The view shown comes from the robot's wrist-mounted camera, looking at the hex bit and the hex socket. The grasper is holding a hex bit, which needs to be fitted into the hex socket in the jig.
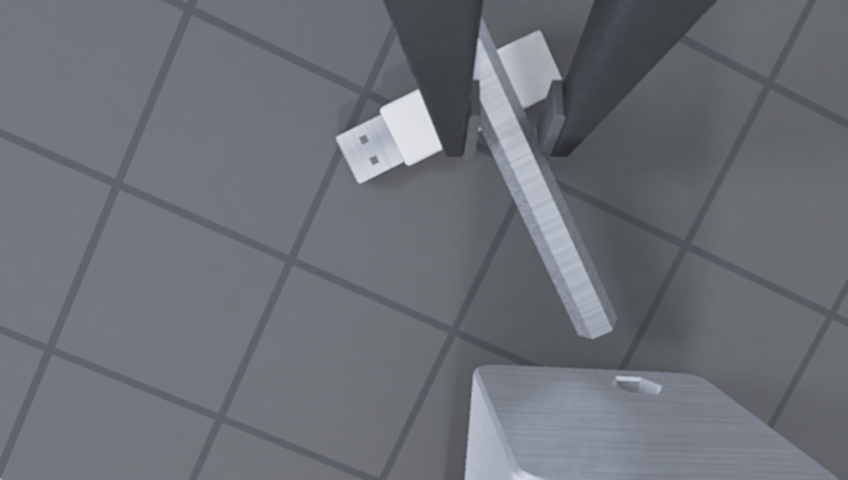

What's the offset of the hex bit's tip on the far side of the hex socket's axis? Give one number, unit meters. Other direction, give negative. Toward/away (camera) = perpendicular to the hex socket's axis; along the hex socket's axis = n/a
+0.0106
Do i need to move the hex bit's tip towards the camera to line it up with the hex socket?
Yes
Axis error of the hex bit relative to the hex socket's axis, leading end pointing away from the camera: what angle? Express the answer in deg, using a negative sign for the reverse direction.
+18.8
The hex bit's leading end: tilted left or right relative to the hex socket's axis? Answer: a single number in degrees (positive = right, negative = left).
+26.1
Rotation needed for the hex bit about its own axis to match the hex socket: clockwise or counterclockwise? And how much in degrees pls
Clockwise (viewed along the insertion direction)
5.4° counterclockwise
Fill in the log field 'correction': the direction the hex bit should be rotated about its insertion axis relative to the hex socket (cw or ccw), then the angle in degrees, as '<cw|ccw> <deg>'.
ccw 5.4
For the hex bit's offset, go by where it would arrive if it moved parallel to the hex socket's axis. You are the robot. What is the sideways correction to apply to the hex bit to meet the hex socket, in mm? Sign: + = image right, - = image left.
+9.3 mm
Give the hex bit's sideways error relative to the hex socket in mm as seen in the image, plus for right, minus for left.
-9.3 mm
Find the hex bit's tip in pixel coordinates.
(598, 328)
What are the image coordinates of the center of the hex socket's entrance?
(636, 384)
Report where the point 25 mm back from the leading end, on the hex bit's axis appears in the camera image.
(556, 236)
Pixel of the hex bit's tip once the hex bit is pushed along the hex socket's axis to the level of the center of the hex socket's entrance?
(595, 363)
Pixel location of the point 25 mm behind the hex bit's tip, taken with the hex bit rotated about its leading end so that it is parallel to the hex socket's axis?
(610, 221)
